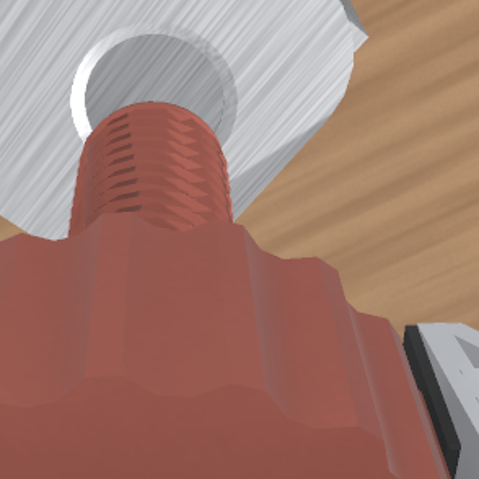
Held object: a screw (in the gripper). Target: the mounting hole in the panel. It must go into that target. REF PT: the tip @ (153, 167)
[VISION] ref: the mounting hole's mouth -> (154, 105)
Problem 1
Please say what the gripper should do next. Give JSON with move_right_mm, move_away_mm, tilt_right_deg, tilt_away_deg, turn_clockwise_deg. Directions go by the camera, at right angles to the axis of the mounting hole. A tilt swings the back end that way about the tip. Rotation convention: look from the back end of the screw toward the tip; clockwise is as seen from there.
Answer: {"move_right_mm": 0.0, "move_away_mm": -0.4, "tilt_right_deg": 0, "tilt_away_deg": 0, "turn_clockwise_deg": 0}

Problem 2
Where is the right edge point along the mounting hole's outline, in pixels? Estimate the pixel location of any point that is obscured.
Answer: (224, 106)

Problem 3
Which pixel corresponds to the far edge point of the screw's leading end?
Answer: (152, 226)

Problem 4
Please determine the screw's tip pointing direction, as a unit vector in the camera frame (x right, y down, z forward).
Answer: [0.00, -0.59, 0.81]

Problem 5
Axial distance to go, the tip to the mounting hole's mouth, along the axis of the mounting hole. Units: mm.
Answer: 20.6 mm

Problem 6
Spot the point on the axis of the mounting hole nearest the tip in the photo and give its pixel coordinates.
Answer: (153, 164)

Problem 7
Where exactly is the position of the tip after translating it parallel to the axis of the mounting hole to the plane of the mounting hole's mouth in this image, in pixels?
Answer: (154, 107)

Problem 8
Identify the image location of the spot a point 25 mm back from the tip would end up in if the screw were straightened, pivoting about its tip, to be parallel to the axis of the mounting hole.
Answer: (151, 264)

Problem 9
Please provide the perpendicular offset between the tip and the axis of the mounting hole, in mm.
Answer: 0.4
